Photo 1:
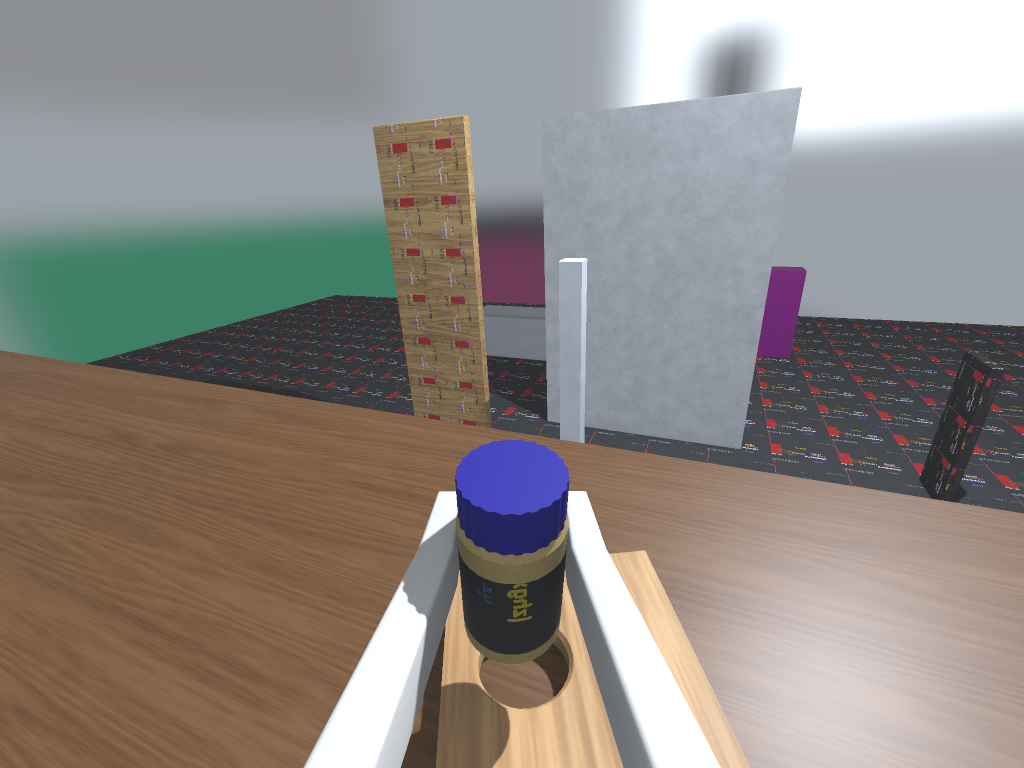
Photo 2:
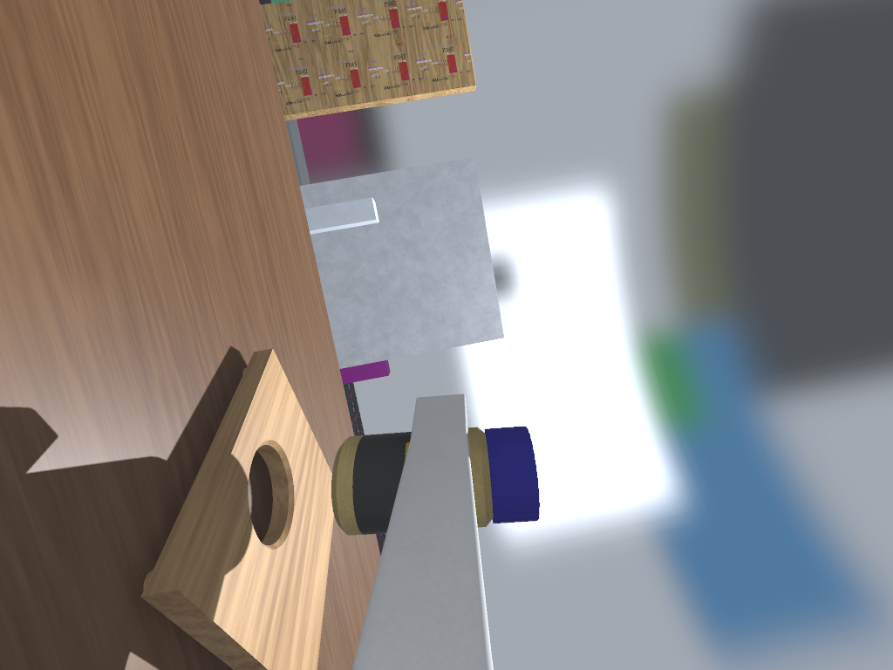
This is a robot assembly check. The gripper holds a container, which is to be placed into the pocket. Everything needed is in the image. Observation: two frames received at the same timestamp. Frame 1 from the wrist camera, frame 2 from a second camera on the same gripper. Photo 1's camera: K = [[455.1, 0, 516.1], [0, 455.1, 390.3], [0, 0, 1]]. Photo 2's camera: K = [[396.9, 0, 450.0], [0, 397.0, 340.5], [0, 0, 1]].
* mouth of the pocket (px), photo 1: (523, 658)
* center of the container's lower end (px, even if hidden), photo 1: (512, 619)
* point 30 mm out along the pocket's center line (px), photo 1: (519, 587)
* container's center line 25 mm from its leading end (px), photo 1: (512, 560)
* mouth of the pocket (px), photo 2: (273, 492)
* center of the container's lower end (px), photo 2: (345, 484)
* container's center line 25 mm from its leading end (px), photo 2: (430, 478)
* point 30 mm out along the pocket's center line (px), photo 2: (372, 472)
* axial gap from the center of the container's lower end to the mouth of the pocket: 23 mm
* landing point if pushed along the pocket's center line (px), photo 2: (266, 500)
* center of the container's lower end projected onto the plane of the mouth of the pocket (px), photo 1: (515, 673)
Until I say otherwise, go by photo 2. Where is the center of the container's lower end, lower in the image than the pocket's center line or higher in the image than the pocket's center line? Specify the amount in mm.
2 mm lower
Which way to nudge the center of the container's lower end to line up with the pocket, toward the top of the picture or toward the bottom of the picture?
up
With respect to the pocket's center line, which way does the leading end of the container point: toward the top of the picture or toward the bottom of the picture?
up
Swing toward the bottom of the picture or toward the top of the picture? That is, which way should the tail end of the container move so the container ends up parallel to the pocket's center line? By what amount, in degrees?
7° up
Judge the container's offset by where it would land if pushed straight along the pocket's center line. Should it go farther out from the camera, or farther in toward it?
Farther out from the camera, 5 mm.
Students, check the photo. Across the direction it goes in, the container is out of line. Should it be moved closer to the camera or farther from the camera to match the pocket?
Farther
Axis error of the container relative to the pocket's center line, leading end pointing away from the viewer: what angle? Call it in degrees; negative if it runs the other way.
3
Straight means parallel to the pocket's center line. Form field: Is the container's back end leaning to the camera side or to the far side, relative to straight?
The back end leans 3° to the camera side.
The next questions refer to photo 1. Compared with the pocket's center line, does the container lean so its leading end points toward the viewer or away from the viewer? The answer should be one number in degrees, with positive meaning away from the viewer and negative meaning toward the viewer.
7
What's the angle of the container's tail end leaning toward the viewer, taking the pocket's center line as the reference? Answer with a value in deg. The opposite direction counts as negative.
7
